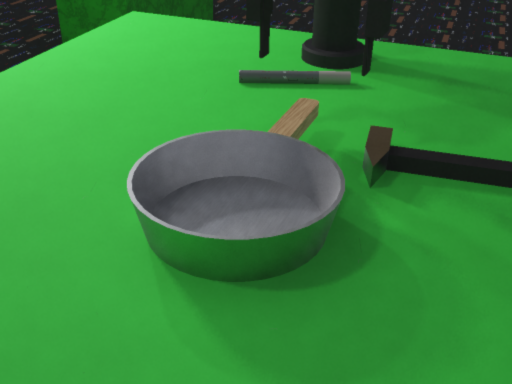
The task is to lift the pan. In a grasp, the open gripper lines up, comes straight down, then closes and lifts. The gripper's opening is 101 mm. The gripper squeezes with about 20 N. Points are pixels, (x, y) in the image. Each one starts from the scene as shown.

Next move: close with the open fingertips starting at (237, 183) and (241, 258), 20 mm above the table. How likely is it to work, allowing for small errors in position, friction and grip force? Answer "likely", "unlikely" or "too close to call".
unlikely

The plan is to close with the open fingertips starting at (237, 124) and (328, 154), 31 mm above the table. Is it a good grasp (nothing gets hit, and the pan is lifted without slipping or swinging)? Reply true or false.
false
